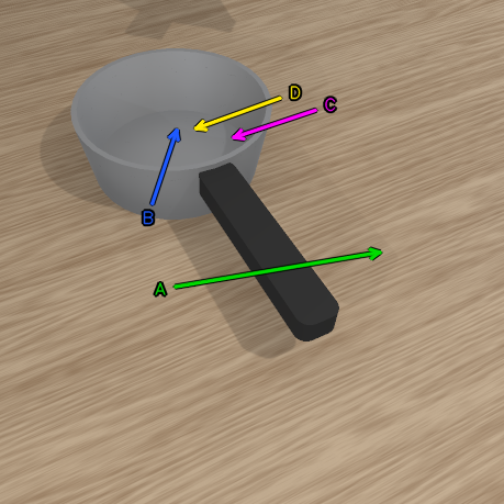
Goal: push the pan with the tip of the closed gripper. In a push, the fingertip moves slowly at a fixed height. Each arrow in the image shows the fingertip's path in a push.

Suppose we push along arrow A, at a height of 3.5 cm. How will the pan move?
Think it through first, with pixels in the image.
The push goes from (175, 286) to (379, 252).
In the image, it goes mostly right.
The center of mass is at (180, 148). Projected to the push's height, it's at (178, 126).
The push's line passes below the center of mass.
Pushing right, below the center of mass, turns it counterclockwise.
Answer: It slides, and turns counterclockwise by about 30° (seen from above).
